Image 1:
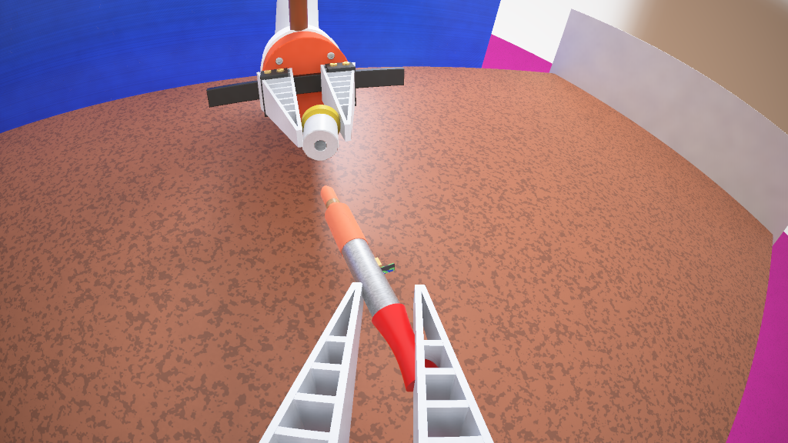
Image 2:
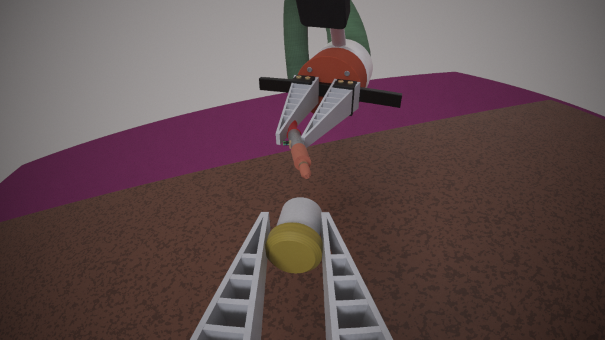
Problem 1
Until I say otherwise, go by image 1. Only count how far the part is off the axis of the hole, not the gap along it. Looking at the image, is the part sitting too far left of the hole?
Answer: No
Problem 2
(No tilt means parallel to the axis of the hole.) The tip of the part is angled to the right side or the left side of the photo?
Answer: It is angled to the left side.
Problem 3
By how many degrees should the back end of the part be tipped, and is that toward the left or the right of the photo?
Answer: 15°, toward the left.
